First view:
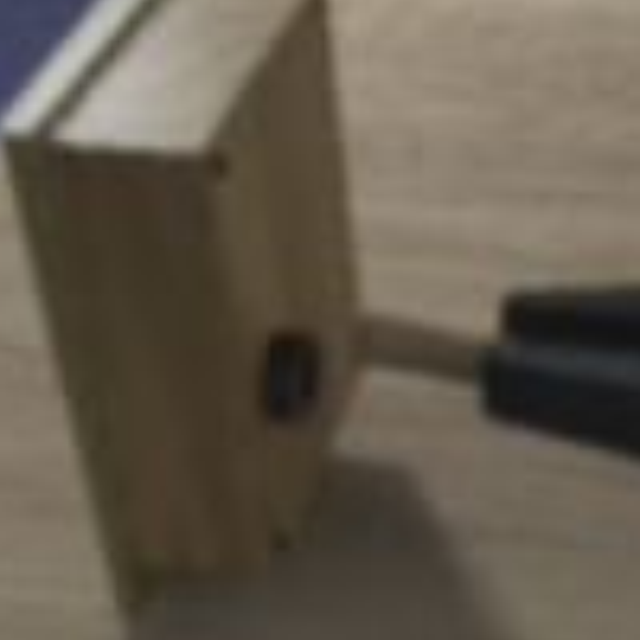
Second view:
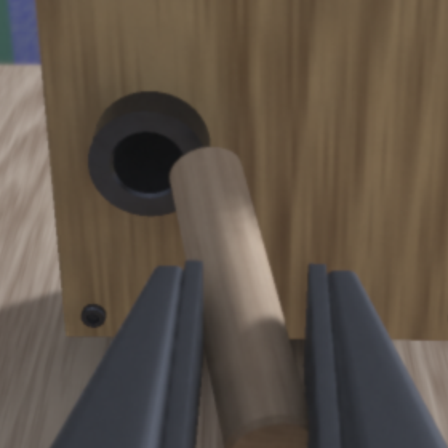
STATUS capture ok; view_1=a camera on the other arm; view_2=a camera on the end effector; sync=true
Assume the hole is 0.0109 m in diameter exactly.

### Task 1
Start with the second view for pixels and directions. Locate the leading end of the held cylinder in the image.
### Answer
(205, 169)

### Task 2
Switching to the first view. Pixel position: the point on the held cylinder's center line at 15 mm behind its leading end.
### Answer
(434, 351)

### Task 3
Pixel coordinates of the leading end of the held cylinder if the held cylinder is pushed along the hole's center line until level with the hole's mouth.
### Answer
(320, 333)

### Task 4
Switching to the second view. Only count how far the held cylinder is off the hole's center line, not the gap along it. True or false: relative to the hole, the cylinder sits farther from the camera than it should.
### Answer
False

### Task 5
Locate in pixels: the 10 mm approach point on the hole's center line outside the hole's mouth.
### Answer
(140, 199)

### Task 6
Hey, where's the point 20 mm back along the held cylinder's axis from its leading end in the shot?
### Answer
(231, 279)

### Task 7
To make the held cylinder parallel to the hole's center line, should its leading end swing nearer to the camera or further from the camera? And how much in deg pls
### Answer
Further, 14°

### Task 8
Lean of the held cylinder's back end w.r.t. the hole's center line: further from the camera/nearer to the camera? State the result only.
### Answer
Further

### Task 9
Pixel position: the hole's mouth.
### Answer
(147, 165)

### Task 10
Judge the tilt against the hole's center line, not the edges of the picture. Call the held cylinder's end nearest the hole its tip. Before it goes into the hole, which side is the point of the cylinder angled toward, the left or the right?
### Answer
It's angled toward the left.

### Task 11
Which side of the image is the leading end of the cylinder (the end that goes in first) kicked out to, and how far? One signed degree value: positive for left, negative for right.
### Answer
15°

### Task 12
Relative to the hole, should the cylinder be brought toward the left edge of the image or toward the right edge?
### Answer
It should be brought toward the left edge.

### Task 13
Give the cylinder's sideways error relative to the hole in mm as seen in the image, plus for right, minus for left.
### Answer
+8.7 mm

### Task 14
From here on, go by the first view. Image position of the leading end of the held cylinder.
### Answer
(360, 337)

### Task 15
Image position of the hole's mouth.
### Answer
(308, 378)

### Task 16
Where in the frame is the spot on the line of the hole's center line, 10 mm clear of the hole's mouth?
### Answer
(358, 383)

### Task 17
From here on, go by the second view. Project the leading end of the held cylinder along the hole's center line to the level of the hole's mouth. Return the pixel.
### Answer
(208, 142)

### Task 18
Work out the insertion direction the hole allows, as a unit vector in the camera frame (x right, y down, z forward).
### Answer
[0.04, -0.39, 0.92]

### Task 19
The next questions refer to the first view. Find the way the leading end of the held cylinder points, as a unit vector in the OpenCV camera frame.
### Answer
[-0.96, -0.18, -0.22]
